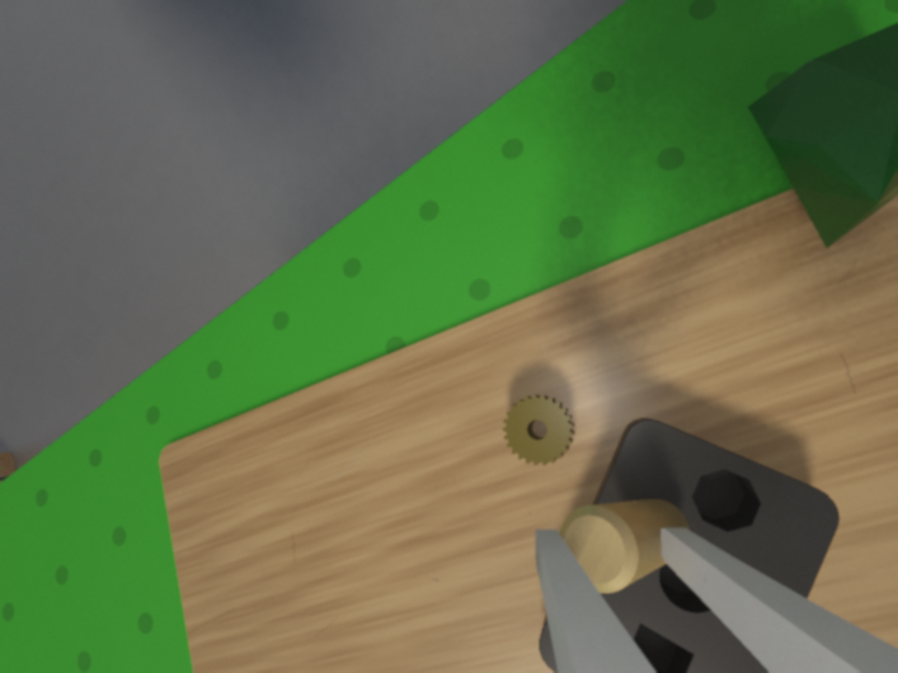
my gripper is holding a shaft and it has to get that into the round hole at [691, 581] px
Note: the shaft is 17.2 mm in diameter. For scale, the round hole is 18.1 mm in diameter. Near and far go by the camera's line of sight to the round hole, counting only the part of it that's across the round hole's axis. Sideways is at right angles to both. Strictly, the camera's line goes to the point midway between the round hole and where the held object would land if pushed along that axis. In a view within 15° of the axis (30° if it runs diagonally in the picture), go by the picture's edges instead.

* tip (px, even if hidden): x=660, y=528
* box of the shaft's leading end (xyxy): [638, 505, 683, 551]
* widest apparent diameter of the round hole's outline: 70 px
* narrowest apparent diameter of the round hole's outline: 58 px
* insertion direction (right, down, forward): [0.31, 0.14, 0.94]
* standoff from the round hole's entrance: 4.5 mm
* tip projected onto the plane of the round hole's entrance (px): x=658, y=524
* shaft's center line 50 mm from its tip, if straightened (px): x=691, y=590

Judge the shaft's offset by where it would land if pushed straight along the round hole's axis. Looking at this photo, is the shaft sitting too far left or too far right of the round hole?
It's sitting too far left.

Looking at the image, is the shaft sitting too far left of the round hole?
Yes

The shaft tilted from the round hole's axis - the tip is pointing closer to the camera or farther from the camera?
farther

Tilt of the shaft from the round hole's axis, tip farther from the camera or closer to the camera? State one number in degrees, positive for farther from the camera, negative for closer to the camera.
+15

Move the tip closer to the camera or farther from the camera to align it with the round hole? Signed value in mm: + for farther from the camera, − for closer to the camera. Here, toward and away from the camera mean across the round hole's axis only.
+18.0

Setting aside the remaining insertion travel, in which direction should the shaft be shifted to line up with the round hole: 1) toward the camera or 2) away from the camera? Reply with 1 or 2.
2

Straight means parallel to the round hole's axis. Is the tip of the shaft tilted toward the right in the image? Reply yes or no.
yes

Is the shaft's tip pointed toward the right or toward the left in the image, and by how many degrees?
Toward the right, 14°
